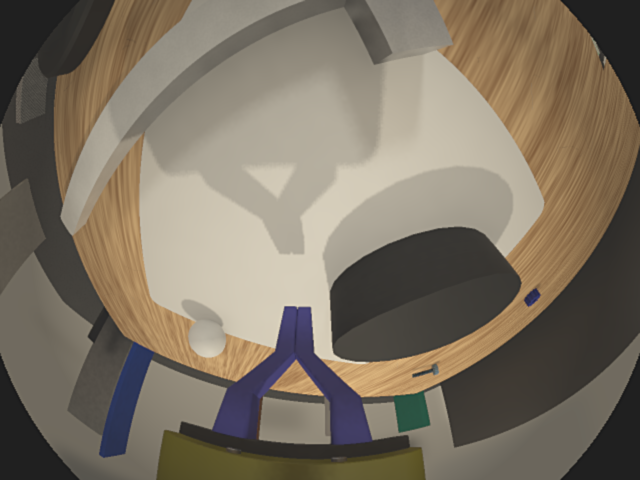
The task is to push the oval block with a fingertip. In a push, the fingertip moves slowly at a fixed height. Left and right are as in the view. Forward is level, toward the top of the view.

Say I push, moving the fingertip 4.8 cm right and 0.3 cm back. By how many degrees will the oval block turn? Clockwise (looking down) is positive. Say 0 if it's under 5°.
0

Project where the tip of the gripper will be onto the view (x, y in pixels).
(382, 313)

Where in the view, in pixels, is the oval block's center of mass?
(426, 300)
